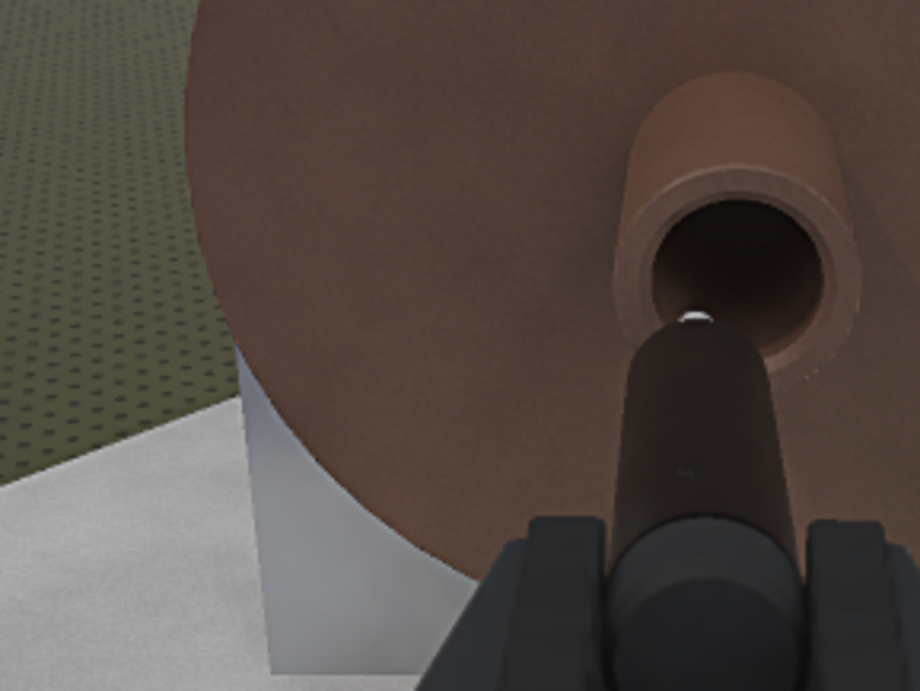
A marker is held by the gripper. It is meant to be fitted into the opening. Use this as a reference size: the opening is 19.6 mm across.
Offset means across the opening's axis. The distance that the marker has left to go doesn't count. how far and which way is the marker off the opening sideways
4.7 mm left
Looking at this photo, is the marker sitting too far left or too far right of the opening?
It's sitting too far left.
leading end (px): (695, 314)
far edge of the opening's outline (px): (737, 367)
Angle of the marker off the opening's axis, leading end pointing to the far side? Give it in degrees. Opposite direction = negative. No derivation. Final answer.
+6
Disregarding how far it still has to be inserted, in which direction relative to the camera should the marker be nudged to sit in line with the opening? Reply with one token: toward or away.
toward
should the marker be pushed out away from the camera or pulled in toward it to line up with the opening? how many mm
pulled in toward the camera, 2.8 mm
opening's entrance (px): (737, 286)
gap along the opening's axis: 1.1 mm
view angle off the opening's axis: 20°
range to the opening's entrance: 20.3 cm
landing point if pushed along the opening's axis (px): (695, 310)
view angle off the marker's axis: 14°
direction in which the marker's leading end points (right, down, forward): [-0.03, -0.32, 0.95]
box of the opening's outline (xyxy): [650, 203, 824, 366]
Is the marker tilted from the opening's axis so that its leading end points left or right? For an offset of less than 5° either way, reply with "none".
none
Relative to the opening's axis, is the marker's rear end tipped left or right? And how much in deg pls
right, 1°
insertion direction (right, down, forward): [-0.01, -0.43, 0.90]
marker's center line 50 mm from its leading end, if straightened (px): (690, 519)
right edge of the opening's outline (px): (824, 286)
